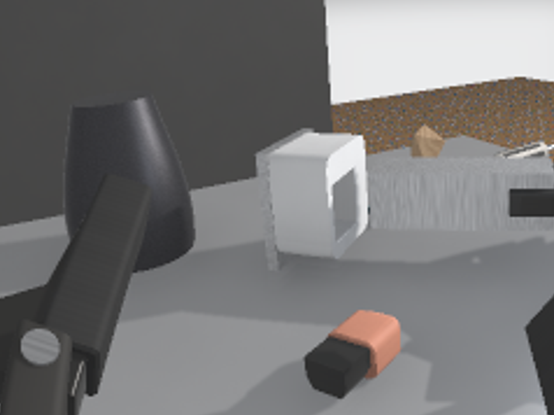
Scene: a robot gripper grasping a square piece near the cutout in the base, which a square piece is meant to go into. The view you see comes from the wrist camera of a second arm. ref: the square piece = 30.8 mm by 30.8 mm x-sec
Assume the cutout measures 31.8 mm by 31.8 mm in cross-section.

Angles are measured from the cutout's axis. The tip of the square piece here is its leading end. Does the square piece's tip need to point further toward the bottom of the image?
No
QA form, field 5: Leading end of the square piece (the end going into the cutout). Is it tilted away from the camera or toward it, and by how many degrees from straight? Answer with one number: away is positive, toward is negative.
-9°
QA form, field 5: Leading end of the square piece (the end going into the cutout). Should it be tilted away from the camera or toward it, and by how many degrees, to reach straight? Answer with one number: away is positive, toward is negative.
9°
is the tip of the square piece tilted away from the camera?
no
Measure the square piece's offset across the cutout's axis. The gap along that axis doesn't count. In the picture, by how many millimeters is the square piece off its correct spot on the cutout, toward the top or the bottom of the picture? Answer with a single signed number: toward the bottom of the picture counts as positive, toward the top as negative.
-8.1 mm
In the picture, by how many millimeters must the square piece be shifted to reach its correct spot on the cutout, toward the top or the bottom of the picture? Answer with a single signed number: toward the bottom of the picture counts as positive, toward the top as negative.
+8.1 mm
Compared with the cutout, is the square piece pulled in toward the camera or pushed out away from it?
Pushed out
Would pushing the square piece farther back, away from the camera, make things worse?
Yes
